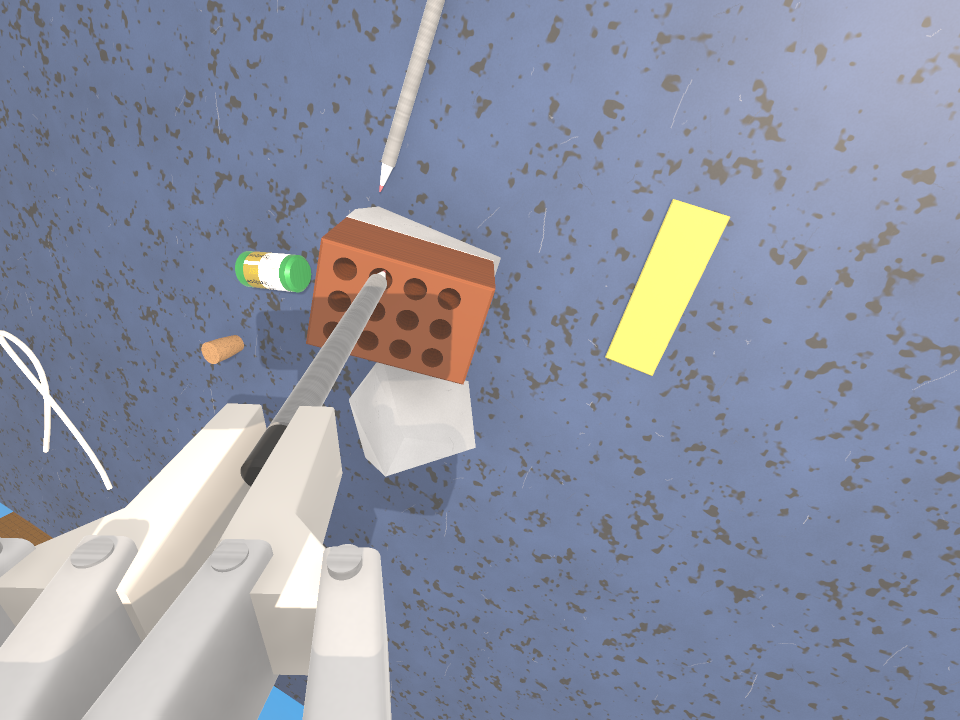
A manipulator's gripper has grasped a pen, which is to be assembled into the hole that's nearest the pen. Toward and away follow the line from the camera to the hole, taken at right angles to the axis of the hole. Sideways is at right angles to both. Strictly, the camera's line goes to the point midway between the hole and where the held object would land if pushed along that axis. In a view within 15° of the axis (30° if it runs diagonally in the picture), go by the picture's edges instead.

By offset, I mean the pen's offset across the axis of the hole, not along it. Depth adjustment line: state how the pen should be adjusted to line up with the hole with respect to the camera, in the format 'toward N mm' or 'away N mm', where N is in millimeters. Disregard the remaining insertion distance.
away 4.3 mm

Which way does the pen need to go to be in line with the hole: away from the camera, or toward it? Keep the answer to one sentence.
It needs to go away from the camera.

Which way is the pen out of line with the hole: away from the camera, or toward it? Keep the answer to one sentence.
It is out of line toward the camera.
